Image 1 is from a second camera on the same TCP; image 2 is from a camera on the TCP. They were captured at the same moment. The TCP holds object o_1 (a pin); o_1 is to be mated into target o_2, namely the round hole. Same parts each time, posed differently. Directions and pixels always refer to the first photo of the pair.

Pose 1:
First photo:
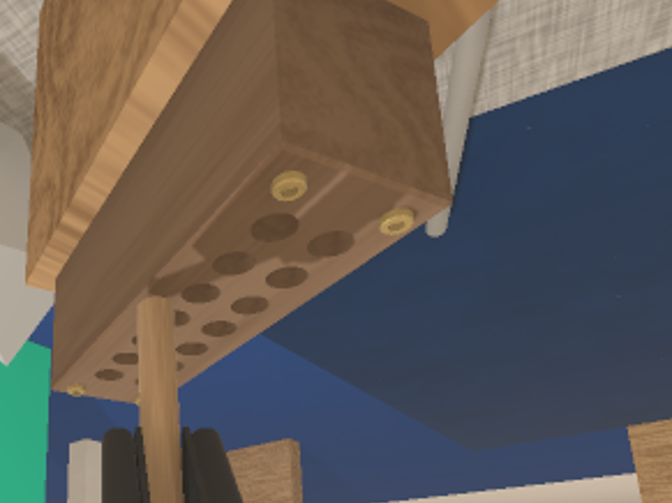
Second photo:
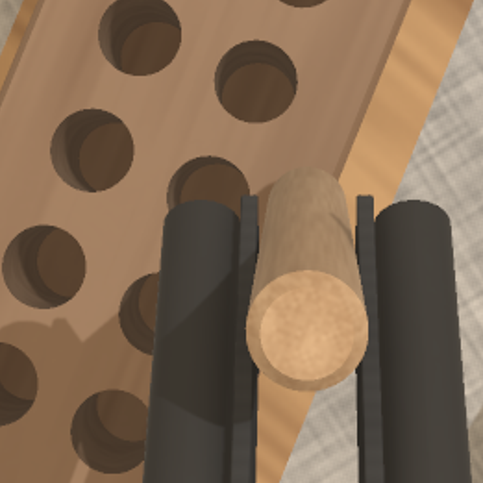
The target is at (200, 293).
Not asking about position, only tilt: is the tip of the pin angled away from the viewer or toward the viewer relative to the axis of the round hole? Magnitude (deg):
Away, 7°
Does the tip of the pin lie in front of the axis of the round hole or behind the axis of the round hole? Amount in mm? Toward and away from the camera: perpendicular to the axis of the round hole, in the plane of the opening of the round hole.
In front, 1.7 mm

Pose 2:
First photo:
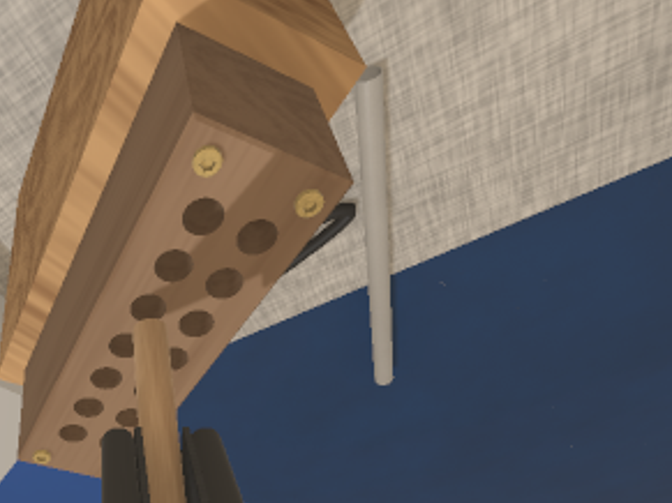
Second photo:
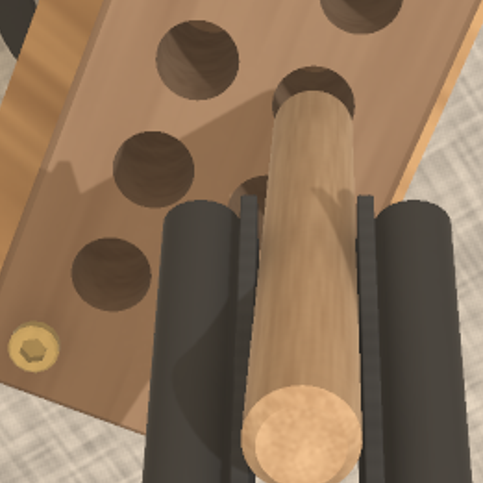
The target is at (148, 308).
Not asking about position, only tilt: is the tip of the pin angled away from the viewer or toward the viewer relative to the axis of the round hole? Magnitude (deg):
0°
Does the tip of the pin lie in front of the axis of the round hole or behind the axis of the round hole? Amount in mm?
0.0 mm

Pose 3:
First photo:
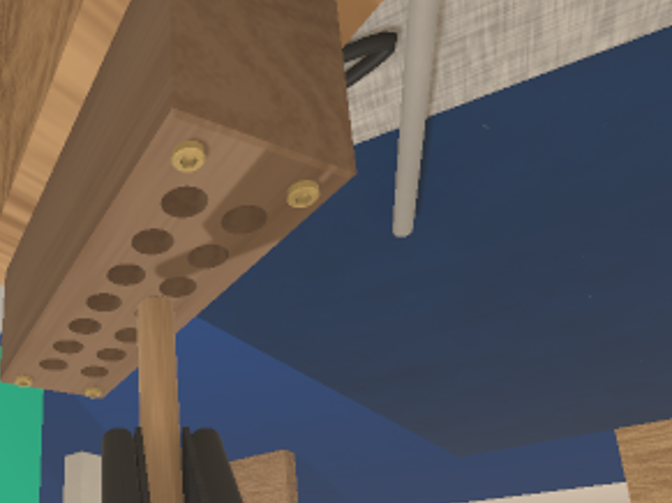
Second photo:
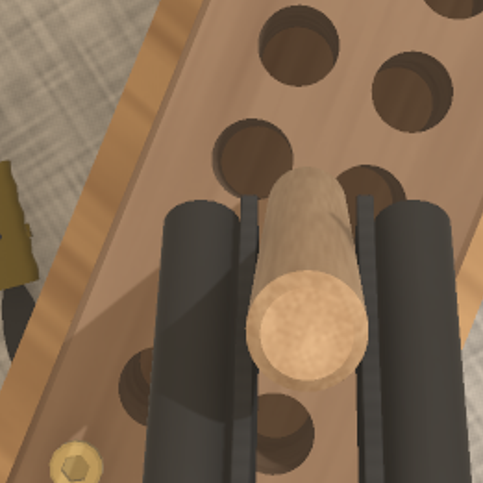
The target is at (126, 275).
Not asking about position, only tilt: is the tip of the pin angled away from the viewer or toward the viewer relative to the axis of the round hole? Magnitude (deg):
Away, 6°
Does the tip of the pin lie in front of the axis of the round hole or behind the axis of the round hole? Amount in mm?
Behind, 0.5 mm

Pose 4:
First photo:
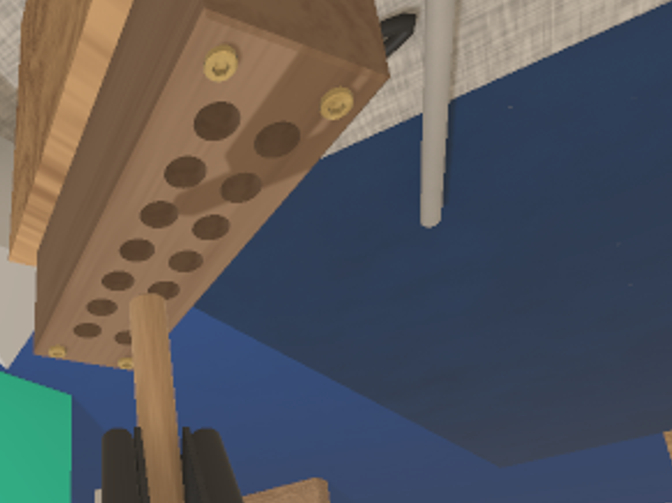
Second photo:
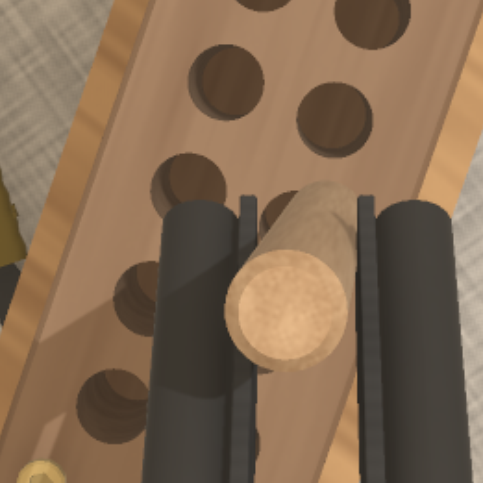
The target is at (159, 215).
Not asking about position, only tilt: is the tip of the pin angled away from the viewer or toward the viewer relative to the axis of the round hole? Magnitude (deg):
0°
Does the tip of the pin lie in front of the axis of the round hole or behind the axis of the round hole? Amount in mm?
Behind, 2.1 mm

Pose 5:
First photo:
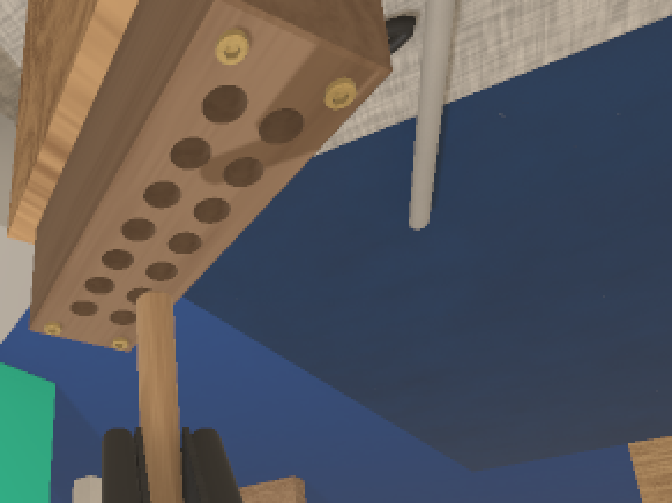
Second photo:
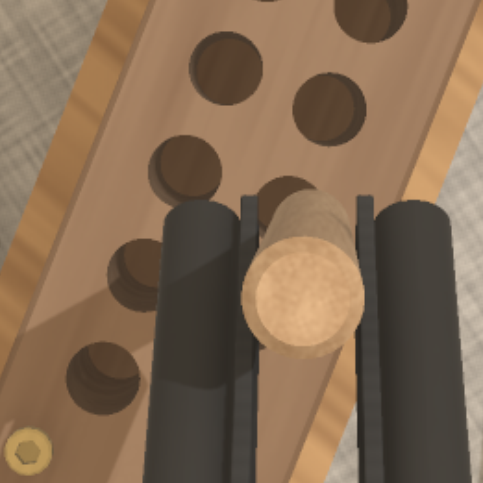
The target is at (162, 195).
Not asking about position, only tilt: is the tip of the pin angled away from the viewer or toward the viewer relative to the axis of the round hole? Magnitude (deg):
Toward, 1°
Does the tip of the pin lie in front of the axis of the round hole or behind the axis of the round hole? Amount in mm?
Behind, 0.1 mm
